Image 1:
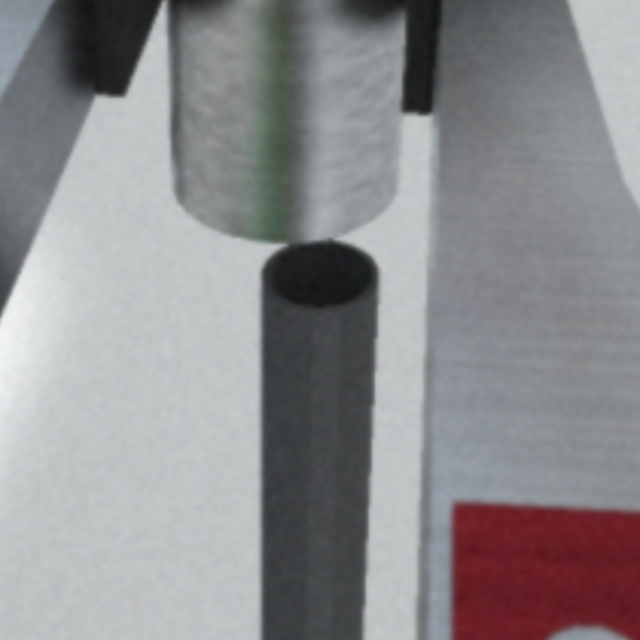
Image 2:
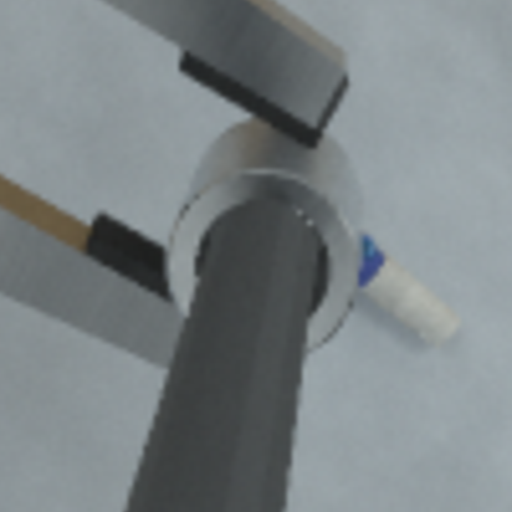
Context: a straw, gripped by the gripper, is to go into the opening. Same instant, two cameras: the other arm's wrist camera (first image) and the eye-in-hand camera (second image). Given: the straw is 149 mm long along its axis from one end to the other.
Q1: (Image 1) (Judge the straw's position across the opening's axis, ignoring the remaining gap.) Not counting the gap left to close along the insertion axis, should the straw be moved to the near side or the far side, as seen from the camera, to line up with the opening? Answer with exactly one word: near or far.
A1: far
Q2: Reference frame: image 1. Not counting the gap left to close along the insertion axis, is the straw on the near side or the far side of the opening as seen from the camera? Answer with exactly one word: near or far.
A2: near
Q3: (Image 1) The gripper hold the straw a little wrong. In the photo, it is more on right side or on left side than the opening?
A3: Right side
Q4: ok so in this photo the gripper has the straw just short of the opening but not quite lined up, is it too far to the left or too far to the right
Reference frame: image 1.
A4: too far to the right
